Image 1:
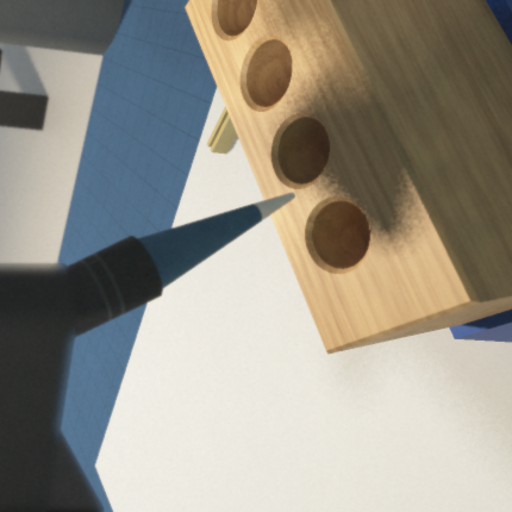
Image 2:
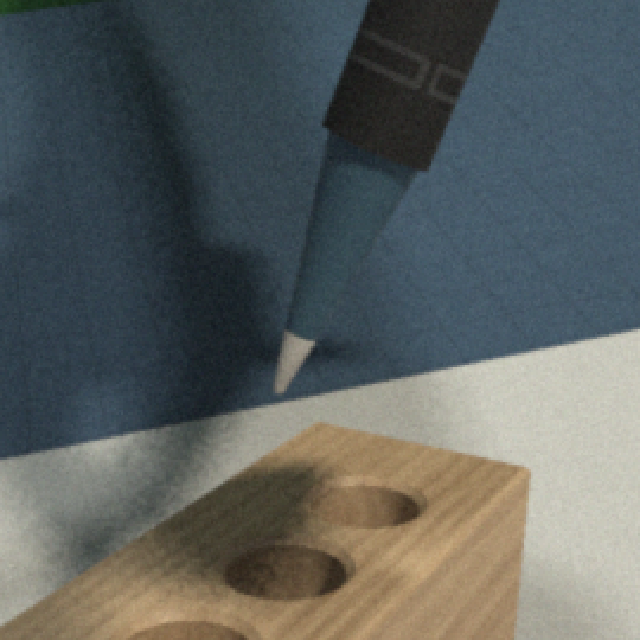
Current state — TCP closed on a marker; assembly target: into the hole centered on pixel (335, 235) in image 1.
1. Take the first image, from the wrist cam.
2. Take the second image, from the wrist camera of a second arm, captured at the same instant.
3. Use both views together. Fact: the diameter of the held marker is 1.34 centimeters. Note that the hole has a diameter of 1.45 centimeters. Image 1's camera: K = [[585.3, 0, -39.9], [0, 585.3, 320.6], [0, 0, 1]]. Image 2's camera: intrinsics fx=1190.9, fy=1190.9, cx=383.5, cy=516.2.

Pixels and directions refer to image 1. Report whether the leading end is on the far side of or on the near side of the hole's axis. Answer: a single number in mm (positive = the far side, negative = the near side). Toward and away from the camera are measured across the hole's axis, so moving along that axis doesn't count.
-6.6

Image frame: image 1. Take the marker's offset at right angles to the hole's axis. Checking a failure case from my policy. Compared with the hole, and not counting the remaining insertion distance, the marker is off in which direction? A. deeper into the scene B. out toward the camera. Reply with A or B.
B

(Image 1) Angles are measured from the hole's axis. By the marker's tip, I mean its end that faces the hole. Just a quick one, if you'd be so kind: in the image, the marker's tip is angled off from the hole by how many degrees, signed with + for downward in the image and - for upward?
-17°

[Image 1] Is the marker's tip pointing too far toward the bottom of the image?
No

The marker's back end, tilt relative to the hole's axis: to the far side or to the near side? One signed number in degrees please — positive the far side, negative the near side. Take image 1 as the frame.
+13

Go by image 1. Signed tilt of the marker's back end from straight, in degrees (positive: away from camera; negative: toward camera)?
+13°

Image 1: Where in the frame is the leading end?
(293,195)

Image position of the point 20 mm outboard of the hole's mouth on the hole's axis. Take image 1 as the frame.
(255,249)

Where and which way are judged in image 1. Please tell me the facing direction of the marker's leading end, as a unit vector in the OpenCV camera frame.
[0.90, -0.43, -0.03]

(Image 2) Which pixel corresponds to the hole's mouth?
(365,501)

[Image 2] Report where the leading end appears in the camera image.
(277,391)

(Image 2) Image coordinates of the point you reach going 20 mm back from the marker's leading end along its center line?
(337,242)

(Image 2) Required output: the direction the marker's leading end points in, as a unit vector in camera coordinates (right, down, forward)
[-0.39, 0.85, 0.36]

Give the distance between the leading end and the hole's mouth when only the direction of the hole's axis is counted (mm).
15.6

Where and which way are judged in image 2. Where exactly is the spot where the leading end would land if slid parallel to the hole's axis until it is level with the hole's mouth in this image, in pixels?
(277,503)

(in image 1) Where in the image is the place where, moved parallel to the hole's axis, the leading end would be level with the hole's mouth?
(358,185)

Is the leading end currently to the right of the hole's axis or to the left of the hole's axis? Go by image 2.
left

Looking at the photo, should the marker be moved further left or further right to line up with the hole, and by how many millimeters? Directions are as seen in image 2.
Further right, 11.5 mm

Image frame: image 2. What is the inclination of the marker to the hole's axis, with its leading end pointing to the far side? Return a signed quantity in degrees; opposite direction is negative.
-2

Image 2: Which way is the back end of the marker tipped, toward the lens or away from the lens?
Away from the lens
